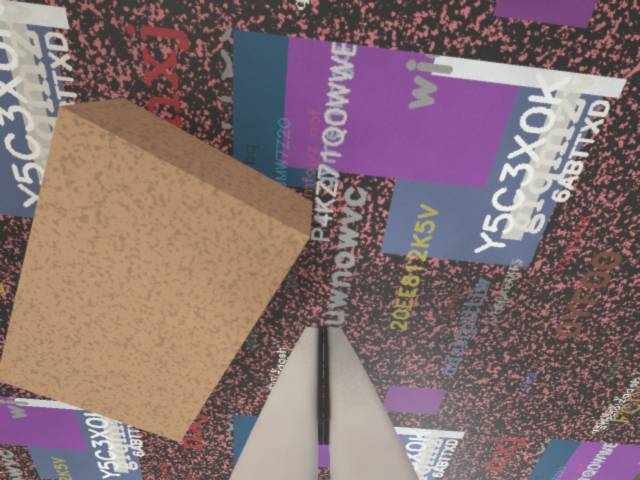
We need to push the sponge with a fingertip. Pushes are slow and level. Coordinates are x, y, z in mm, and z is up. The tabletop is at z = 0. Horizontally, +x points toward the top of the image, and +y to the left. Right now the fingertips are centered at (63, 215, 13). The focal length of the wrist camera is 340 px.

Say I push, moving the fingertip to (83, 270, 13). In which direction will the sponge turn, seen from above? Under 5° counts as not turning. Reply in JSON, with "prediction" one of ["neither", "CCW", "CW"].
{"prediction": "neither"}

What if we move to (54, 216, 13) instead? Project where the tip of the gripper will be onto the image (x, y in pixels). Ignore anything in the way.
(320, 354)

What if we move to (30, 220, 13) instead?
(309, 396)

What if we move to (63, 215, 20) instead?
(323, 349)

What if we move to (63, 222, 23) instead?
(302, 357)

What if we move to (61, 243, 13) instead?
(247, 339)
